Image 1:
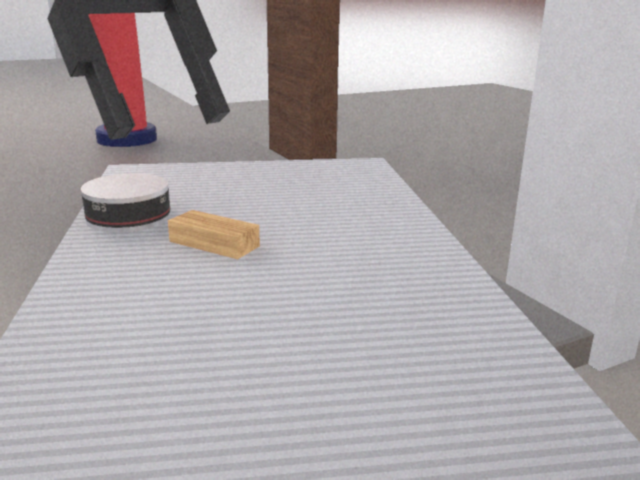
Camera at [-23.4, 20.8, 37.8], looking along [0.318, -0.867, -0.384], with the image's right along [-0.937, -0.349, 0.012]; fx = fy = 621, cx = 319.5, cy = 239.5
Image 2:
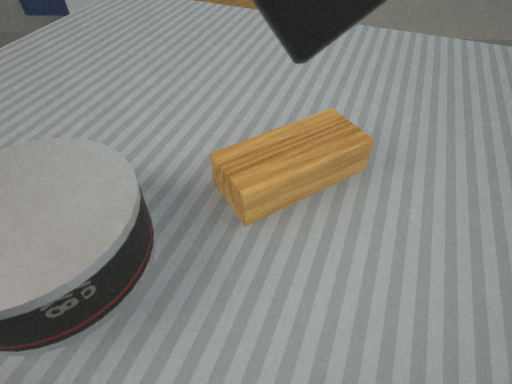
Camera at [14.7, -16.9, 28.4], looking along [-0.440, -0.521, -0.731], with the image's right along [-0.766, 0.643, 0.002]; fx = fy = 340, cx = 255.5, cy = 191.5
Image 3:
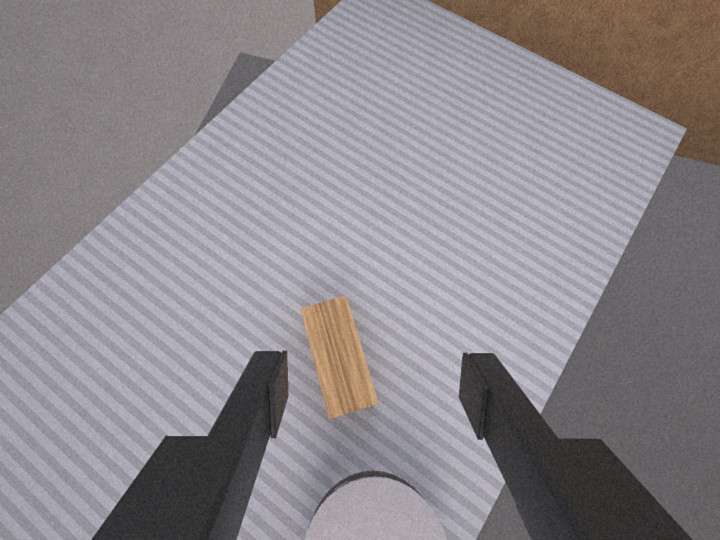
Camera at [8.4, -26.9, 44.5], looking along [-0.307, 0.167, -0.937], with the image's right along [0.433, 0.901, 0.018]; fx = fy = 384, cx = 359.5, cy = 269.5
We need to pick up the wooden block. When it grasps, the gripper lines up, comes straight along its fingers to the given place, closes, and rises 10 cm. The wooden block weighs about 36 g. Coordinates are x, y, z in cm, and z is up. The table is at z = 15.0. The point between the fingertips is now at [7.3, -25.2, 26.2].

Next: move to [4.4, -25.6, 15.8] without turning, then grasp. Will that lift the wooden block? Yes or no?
Yes

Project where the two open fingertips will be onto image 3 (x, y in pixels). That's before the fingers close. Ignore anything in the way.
[290, 352] and [399, 353]

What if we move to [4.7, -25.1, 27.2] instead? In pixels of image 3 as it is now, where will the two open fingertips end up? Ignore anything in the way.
[265, 318] and [439, 320]

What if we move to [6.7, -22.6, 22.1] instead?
[338, 351] and [476, 352]

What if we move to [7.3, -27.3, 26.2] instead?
[245, 393] and [421, 395]

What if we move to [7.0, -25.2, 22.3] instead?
[297, 375] and [440, 377]

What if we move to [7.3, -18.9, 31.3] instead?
[426, 283] and [643, 285]

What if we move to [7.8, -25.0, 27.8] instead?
[290, 378] and [479, 380]

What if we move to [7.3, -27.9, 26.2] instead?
[232, 399] and [409, 401]

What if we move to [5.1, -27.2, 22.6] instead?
[250, 360] and [393, 361]
